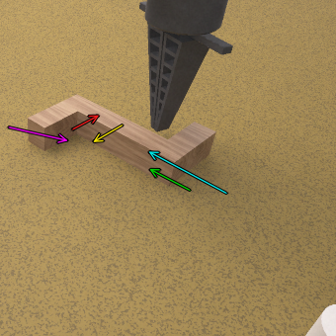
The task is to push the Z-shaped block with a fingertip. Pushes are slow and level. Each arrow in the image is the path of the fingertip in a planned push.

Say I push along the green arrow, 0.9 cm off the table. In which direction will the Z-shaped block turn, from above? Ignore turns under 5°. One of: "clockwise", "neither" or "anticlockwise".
neither
